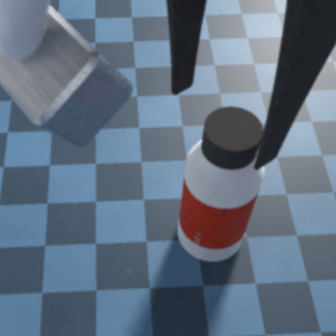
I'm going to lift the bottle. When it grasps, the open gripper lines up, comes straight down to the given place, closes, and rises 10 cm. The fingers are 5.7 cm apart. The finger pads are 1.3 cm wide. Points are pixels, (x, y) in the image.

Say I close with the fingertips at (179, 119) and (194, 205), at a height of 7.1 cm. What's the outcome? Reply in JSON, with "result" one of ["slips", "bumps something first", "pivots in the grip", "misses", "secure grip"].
{"result": "slips"}
